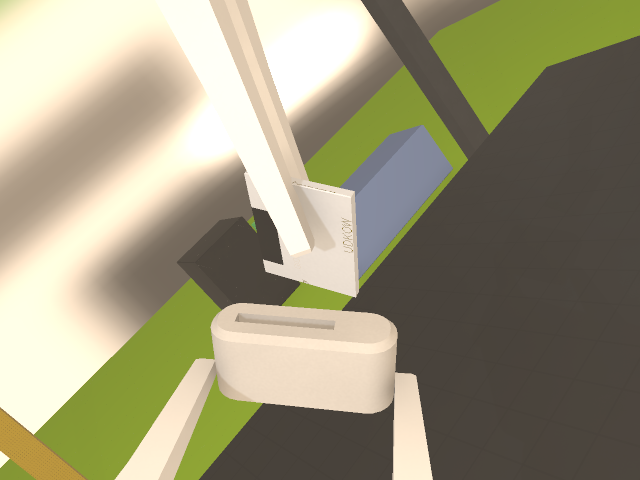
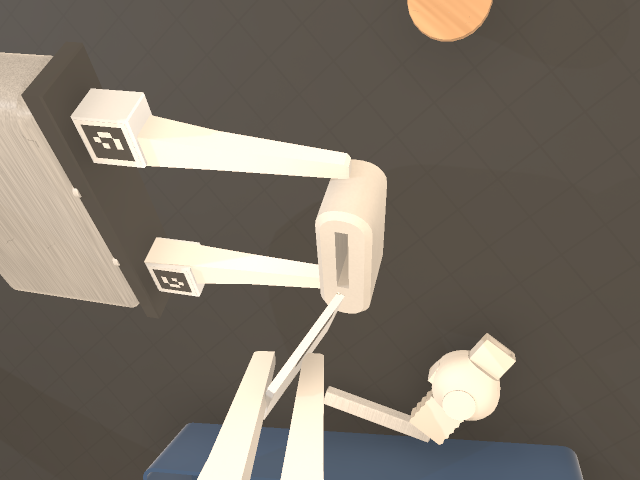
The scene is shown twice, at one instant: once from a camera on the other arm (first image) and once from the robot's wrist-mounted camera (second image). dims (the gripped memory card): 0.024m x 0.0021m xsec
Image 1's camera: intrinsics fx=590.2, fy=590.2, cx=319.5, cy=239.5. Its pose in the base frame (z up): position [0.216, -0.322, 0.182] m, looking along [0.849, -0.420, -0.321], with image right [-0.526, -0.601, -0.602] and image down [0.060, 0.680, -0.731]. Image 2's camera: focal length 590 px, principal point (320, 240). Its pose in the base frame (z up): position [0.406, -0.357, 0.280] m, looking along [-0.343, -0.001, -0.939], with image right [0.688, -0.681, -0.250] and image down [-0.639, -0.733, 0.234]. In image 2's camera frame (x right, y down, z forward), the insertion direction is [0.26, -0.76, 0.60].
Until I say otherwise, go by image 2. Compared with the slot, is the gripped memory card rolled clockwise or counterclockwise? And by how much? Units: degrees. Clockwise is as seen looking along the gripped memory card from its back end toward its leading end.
15° clockwise

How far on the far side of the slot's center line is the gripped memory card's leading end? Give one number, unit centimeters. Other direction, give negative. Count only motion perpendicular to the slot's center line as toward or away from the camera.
0.69

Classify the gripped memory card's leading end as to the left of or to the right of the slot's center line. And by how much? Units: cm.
0.15 cm right

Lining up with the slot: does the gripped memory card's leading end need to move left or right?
Left

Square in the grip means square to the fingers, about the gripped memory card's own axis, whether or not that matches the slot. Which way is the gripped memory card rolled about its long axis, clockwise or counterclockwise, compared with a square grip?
Clockwise
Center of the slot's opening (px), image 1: (285, 321)
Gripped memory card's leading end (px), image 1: (311, 281)
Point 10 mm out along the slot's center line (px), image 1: (283, 288)
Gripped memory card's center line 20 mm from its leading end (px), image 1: (303, 223)
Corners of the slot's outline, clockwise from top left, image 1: (238, 312), (335, 320), (333, 329), (234, 321)
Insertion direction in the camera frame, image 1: [0.02, 0.87, 0.49]
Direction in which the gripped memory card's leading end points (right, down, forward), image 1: [0.08, 0.69, 0.72]
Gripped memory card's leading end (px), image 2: (332, 312)
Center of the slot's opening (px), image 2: (342, 261)
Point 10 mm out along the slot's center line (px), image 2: (333, 290)
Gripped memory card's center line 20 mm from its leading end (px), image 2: (292, 368)
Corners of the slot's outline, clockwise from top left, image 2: (334, 231), (348, 234), (348, 288), (336, 286)
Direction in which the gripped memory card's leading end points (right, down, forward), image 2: [0.54, -0.66, 0.52]
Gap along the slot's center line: 1.25 cm
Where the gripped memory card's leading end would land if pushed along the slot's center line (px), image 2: (343, 276)
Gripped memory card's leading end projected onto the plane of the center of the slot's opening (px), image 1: (312, 322)
